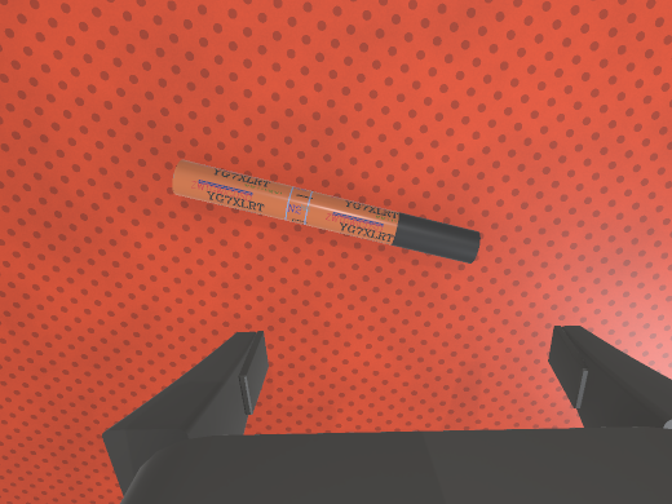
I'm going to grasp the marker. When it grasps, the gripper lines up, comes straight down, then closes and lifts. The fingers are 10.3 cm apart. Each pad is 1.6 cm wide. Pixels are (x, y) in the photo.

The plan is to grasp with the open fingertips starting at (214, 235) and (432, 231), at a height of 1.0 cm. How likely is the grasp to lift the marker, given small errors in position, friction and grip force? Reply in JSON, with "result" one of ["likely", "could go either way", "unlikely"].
{"result": "unlikely"}
